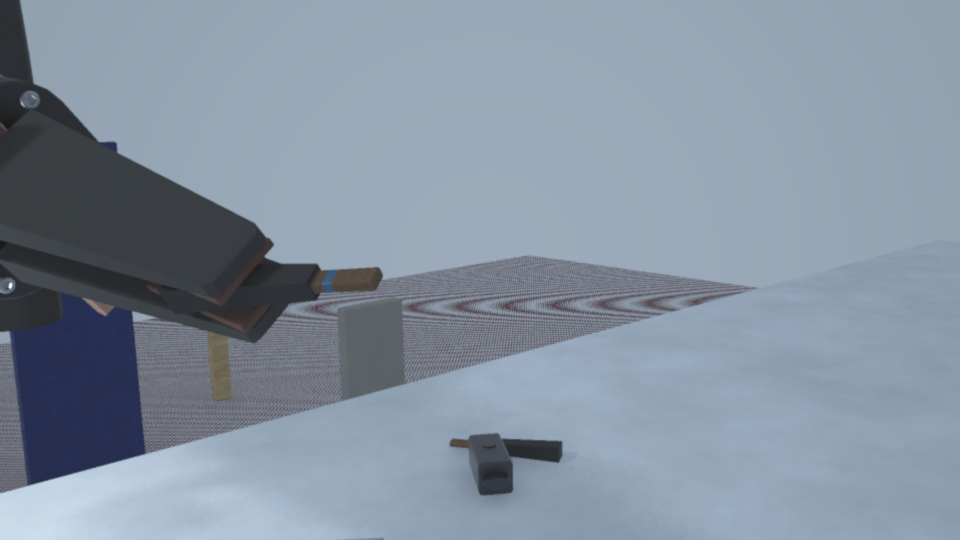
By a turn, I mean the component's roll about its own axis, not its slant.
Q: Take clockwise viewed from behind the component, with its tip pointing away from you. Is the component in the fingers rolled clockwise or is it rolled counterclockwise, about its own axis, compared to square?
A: Counterclockwise

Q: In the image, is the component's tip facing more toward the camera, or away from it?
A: Toward
